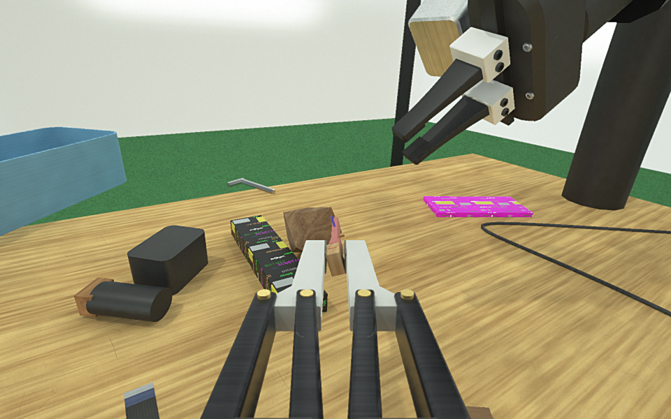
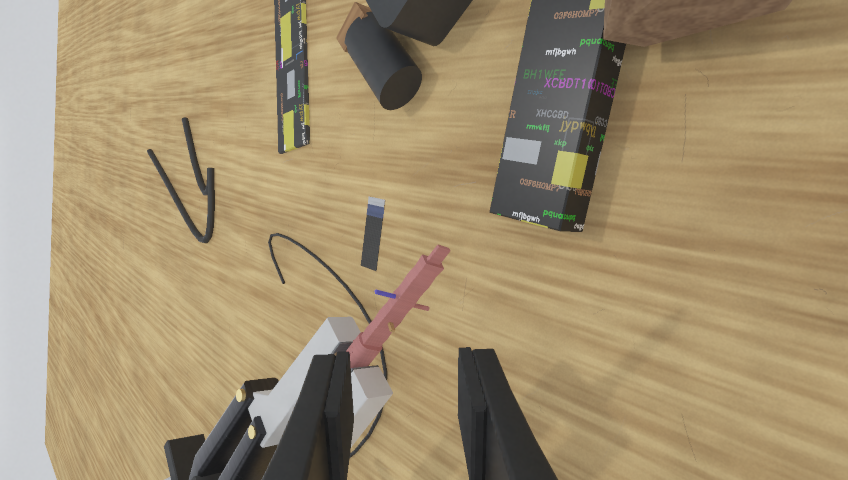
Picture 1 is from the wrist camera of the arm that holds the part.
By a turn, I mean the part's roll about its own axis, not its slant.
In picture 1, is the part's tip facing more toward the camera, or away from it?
Away
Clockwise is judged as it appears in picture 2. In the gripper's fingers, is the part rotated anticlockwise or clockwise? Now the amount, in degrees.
Clockwise, 15°
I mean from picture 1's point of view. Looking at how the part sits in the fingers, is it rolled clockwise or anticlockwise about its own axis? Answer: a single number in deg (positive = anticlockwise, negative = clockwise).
+15
